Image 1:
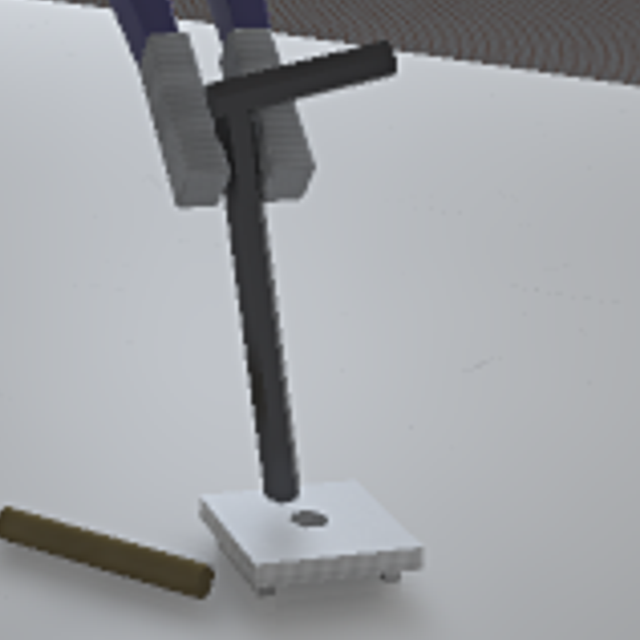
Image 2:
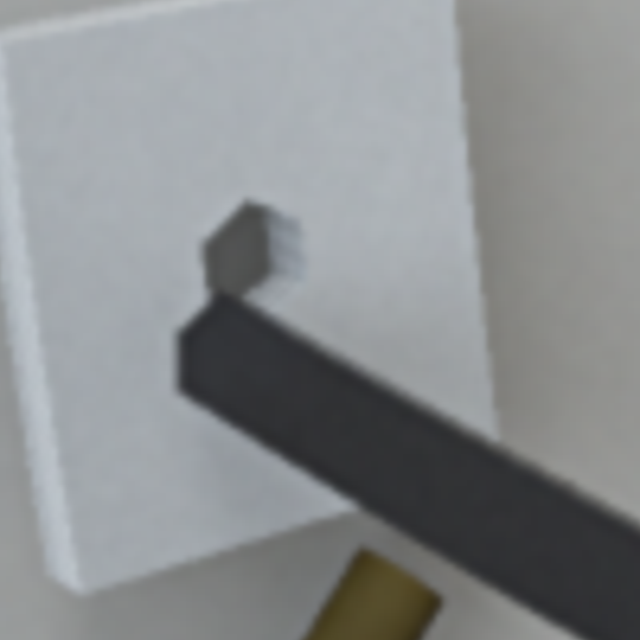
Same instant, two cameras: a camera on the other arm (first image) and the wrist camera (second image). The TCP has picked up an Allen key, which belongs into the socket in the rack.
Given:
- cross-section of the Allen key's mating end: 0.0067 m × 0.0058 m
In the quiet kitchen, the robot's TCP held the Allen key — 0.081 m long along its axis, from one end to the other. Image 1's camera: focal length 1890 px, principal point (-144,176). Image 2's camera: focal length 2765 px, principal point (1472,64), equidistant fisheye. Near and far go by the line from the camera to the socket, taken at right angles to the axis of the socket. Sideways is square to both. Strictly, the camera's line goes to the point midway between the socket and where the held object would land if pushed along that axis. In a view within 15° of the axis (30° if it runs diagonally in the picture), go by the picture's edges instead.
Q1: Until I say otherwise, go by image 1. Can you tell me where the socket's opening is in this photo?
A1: (308,518)

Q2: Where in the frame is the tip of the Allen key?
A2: (283,495)

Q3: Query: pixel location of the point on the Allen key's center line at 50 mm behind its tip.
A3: (250,246)

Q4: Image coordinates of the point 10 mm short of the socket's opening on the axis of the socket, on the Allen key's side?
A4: (310,466)

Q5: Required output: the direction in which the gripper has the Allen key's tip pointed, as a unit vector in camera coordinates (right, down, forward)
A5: [0.20, 0.90, 0.38]

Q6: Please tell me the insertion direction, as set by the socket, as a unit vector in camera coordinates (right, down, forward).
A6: [0.03, 0.97, 0.26]

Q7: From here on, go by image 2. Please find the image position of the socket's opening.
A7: (255,264)

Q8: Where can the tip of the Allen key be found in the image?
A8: (215,347)

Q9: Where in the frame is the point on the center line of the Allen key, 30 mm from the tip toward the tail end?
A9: (584,565)

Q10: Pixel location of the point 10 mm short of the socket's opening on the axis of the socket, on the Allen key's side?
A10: (344,297)

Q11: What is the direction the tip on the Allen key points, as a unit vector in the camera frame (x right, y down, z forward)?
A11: [-0.85, -0.27, 0.45]

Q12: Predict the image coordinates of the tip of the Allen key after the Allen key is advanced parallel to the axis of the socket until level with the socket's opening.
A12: (192,337)

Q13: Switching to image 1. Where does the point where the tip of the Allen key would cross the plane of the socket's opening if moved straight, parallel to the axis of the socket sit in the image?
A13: (282,509)

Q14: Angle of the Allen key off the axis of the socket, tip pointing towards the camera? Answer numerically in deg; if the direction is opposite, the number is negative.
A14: -10

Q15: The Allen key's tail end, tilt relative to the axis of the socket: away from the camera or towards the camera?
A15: Towards

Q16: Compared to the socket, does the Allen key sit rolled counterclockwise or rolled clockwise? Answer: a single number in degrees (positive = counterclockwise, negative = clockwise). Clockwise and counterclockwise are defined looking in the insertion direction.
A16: -2

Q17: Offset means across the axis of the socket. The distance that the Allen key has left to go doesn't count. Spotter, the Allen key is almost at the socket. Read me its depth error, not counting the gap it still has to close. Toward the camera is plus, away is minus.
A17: -3.0 mm

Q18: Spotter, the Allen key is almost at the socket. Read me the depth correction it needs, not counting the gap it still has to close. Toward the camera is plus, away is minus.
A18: +3.0 mm

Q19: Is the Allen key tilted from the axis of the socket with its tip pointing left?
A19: No

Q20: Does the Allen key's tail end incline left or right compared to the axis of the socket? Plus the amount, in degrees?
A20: Left, 8°
